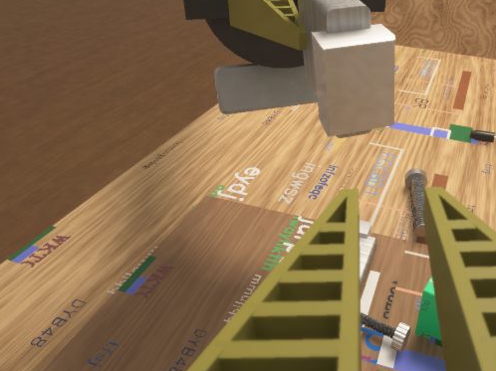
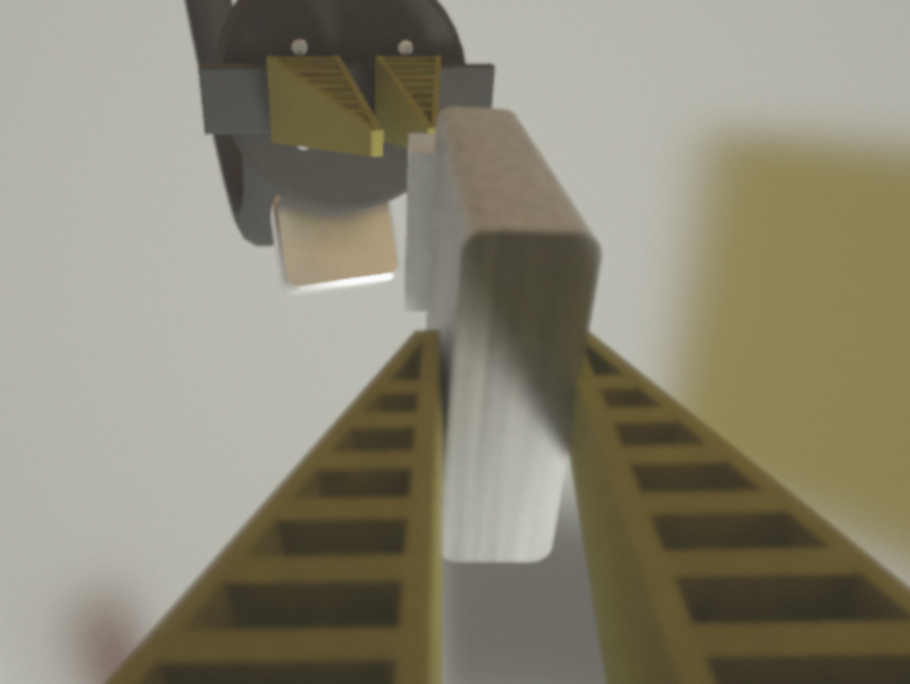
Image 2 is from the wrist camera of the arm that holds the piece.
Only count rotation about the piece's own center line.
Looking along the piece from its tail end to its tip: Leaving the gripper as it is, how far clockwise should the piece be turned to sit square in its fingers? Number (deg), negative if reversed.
-5
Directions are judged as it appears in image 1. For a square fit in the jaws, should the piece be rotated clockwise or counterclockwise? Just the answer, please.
Clockwise
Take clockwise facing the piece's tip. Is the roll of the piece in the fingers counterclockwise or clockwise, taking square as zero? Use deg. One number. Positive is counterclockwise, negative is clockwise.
5
